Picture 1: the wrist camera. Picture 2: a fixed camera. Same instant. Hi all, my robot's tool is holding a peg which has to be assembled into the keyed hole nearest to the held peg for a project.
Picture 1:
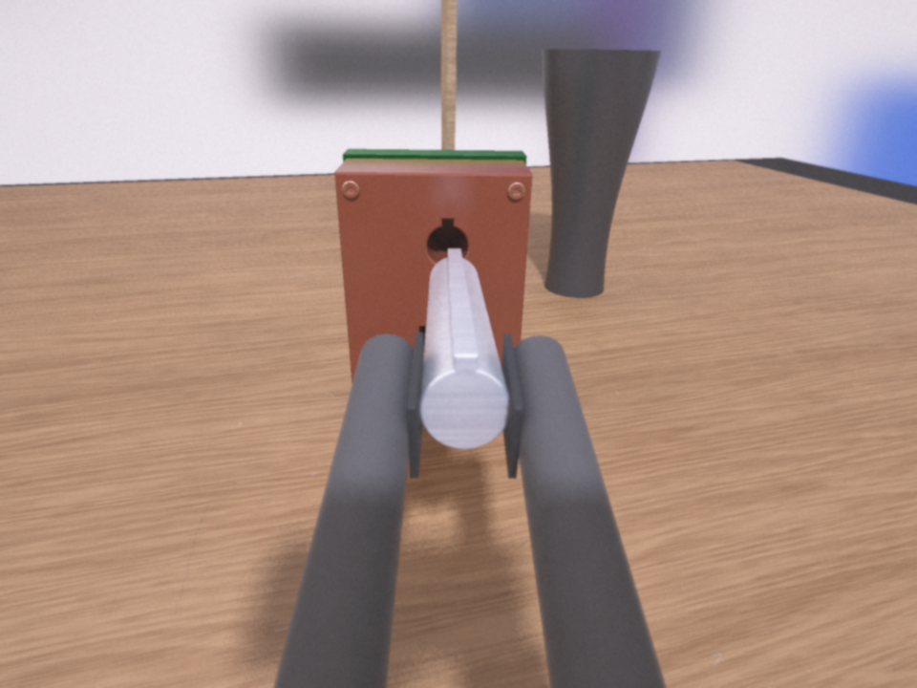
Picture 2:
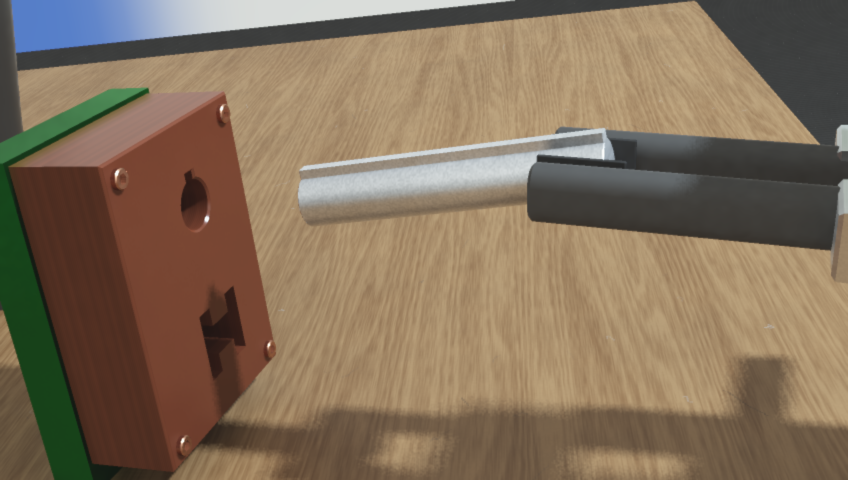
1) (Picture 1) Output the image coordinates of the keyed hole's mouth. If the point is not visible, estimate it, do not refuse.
[447, 246]
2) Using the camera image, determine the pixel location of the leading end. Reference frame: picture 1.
[454, 280]
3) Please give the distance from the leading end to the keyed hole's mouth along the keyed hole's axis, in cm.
3.6 cm
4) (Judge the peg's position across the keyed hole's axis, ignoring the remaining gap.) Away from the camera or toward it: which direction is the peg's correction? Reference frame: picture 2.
Toward the camera.
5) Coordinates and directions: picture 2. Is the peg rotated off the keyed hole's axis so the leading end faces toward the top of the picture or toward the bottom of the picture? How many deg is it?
Down, 6°
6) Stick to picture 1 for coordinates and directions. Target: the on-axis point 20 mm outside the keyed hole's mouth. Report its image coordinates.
[447, 265]
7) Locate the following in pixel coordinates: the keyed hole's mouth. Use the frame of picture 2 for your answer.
[196, 204]
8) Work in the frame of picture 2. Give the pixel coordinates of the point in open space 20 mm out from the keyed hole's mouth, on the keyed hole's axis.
[256, 205]
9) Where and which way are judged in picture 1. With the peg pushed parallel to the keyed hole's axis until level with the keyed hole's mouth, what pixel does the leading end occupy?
[452, 244]
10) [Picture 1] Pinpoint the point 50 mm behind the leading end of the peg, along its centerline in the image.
[458, 336]
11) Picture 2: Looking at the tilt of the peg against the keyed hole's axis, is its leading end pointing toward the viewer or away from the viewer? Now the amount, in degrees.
Away, 2°
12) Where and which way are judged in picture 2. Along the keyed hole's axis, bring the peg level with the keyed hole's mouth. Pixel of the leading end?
[198, 200]
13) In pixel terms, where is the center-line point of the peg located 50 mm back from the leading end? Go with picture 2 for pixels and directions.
[476, 181]
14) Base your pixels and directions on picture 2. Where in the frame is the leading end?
[309, 200]
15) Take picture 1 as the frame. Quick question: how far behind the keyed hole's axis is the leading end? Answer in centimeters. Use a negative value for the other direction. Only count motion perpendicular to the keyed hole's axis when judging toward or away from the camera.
-0.1
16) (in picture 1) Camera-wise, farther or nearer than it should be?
Nearer
